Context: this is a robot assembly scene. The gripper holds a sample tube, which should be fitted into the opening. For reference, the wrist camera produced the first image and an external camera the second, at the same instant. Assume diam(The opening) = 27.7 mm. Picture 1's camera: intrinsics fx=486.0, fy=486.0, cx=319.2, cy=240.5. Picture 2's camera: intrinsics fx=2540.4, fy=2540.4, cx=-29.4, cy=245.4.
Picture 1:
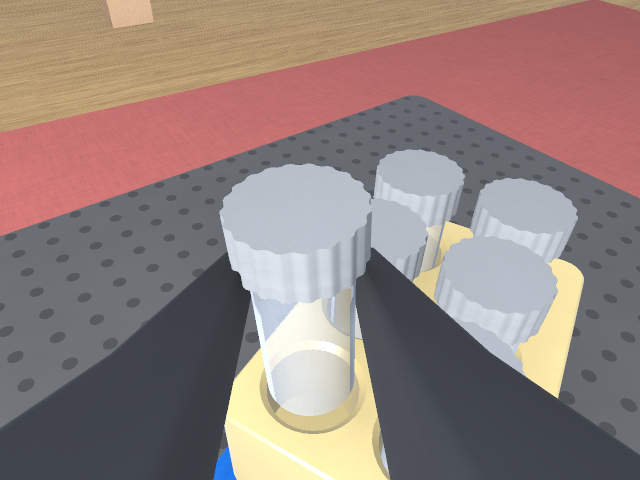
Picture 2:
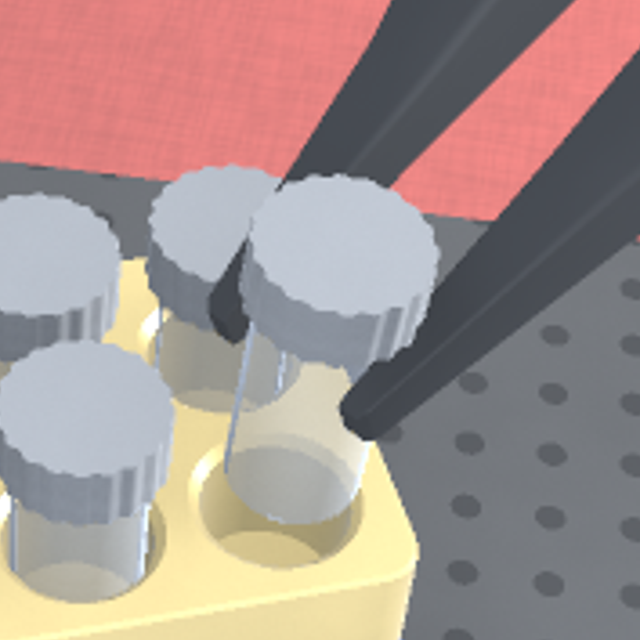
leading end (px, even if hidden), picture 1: [311, 378]
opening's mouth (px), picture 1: [313, 383]
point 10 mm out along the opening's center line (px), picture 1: [313, 363]
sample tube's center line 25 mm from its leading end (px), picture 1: [306, 320]
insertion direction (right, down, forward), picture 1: [-0.02, 0.76, 0.65]
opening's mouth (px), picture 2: [275, 498]
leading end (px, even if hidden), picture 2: [291, 471]
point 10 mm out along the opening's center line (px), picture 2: [280, 463]
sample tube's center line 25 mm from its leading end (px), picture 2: [311, 384]
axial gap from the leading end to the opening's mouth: 6 mm
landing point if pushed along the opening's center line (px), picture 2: [287, 493]
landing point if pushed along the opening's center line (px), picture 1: [310, 390]
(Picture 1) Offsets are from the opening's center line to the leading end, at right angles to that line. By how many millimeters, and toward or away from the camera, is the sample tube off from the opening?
2 mm toward the camera.
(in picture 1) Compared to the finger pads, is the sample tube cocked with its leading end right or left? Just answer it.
right
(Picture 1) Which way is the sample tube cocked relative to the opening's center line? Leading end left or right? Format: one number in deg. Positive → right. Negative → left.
4
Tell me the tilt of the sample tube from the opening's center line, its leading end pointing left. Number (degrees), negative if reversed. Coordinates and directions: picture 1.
-4
